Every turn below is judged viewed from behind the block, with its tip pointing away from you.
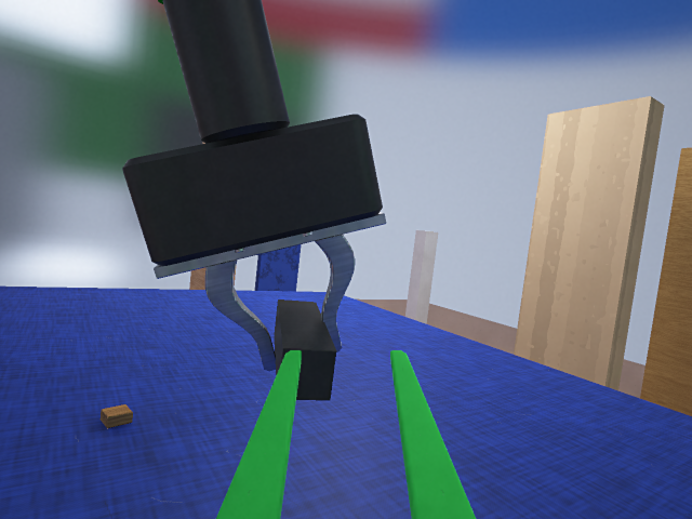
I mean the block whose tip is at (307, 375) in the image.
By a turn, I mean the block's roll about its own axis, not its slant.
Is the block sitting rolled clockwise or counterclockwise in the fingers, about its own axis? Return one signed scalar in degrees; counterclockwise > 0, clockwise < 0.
20
